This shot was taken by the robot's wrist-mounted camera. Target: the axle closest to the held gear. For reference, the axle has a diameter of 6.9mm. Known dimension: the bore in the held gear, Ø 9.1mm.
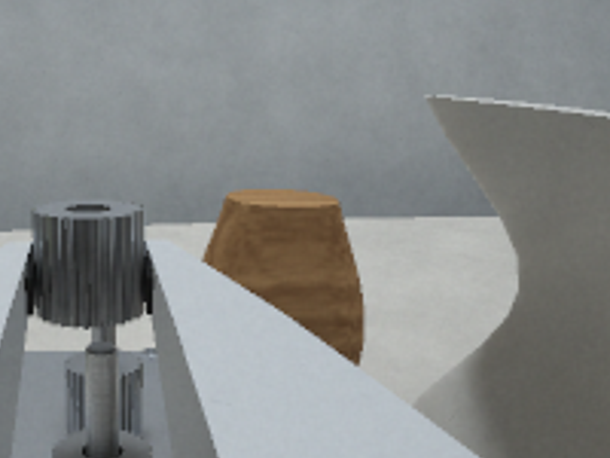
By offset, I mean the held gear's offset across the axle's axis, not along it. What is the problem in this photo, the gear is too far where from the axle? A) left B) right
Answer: A
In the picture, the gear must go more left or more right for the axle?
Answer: More right
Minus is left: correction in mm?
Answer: 2 mm
